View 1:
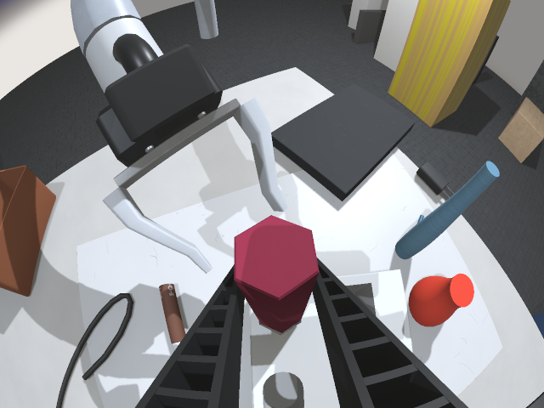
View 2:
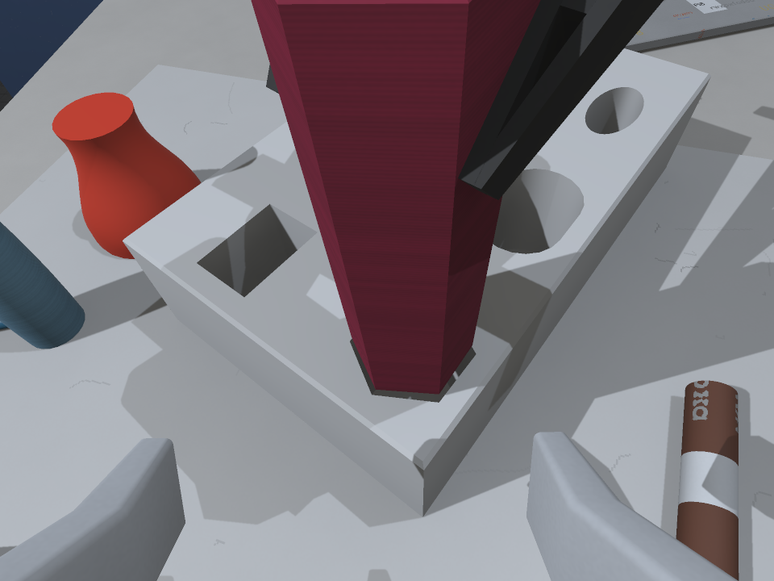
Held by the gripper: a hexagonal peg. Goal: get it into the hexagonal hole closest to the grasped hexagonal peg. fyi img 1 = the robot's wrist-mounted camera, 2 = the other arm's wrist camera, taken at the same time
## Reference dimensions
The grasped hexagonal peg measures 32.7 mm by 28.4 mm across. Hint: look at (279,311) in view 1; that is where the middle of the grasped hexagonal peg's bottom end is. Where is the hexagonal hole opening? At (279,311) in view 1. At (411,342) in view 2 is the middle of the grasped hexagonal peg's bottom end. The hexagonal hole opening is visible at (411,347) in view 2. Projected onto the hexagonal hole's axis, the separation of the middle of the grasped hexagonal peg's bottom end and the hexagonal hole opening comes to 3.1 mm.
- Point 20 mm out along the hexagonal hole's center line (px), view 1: (281,309)
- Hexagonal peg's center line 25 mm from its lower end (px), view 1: (279,303)
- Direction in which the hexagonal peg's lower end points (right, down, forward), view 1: [0.05, 0.59, 0.81]
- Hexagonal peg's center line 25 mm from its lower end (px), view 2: (408,297)
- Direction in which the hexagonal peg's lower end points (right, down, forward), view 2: [0.06, 0.49, 0.87]
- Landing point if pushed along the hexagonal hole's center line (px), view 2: (411,348)
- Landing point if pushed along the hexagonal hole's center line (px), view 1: (279,311)
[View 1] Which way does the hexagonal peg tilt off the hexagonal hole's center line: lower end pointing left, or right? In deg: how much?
4° right
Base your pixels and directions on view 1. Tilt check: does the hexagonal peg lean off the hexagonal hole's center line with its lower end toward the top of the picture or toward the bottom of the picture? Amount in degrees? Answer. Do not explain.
5° down
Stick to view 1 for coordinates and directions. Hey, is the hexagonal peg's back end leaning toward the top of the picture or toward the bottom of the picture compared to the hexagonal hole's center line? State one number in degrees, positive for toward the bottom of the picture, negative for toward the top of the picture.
-5
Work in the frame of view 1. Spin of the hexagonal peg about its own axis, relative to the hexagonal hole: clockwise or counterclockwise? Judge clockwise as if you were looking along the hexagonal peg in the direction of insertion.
Counterclockwise
